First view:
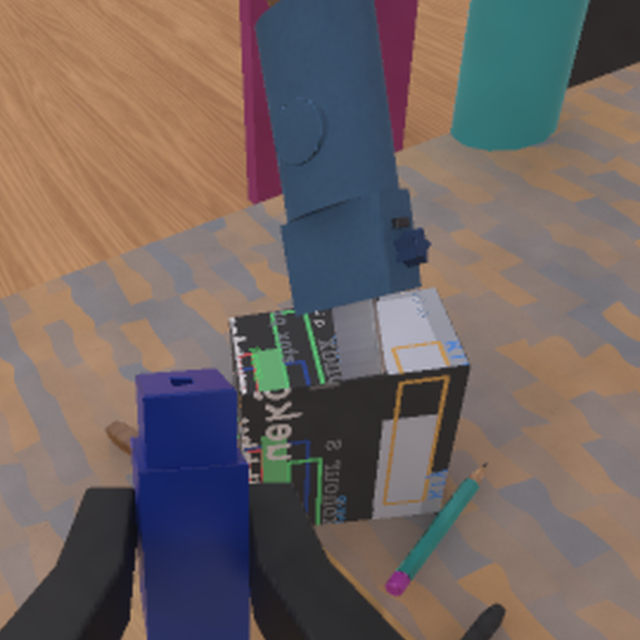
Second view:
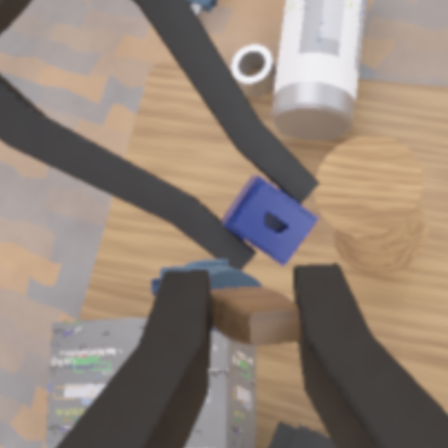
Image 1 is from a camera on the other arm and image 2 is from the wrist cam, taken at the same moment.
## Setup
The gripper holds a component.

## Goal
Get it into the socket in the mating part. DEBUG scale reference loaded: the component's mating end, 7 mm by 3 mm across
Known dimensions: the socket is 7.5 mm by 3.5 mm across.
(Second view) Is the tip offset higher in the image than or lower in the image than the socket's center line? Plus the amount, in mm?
14.7 mm lower
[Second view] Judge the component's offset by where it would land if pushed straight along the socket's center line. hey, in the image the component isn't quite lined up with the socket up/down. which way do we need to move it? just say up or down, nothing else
up
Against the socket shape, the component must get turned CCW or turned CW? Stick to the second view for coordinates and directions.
CW
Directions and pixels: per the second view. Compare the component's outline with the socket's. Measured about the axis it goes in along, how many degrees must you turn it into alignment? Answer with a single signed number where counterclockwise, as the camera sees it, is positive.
-37 degrees
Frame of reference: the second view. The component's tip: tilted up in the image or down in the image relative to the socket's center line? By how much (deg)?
1° down
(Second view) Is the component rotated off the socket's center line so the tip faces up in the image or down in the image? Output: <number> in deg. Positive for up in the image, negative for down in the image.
-1
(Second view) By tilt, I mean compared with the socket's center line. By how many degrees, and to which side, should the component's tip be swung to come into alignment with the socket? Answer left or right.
13 degrees, right
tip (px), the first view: (367, 375)
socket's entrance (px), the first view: (182, 380)
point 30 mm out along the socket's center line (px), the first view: (175, 180)
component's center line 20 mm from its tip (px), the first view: (346, 236)
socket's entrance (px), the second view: (274, 224)
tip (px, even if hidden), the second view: (183, 277)
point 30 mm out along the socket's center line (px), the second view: (286, 232)
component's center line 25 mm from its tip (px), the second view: (203, 287)
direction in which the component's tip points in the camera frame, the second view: [-0.23, -0.17, 0.96]
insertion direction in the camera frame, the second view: [-0.01, -0.21, 0.98]
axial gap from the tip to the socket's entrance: 1.2 mm
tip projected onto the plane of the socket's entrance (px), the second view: (184, 276)
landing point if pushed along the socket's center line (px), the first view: (366, 382)
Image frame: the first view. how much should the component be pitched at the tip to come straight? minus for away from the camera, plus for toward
-8°
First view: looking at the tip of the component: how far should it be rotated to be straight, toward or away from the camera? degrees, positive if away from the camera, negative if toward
+8°
